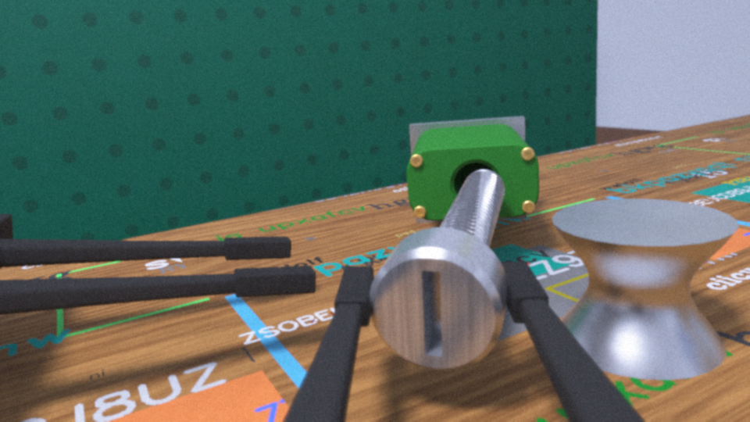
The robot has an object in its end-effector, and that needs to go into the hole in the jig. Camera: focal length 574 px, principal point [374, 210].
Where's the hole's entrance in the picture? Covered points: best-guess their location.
[475, 184]
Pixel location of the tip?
[484, 188]
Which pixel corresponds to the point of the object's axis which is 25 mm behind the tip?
[477, 204]
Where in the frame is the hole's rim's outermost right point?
[497, 185]
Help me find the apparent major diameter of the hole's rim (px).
44
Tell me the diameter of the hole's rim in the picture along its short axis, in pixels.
42
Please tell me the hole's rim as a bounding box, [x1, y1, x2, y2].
[453, 163, 497, 205]
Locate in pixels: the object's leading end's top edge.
[485, 170]
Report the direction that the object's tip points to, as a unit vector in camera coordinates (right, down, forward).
[0.28, -0.31, 0.91]
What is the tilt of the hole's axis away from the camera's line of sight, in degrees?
13
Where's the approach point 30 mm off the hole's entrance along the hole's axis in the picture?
[478, 199]
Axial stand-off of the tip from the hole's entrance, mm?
Hard to tell from nearly end-on: about 0 to 22 mm. A side view would settle it.
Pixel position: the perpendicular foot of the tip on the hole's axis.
[476, 187]
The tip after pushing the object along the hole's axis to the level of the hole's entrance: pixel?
[483, 185]
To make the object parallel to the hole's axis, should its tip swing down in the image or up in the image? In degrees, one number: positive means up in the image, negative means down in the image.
-3
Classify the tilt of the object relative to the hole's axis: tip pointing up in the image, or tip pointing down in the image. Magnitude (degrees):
3° up
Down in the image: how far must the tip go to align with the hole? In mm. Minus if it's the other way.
-0.4
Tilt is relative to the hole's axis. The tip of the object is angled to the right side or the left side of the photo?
It is angled to the right side.
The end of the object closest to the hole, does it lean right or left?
It leans right.
